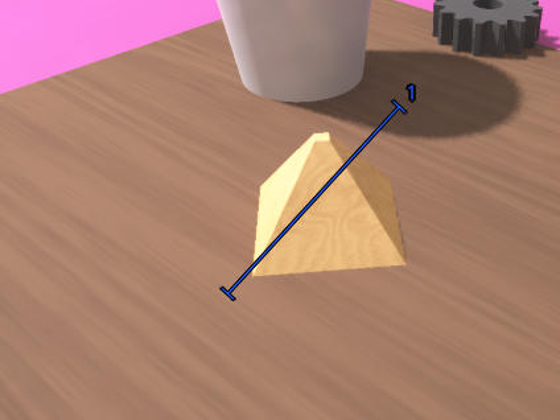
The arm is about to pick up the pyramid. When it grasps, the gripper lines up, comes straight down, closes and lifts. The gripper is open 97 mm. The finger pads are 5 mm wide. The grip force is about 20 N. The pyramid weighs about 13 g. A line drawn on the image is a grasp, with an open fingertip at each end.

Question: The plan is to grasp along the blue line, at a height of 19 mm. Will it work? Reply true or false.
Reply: false
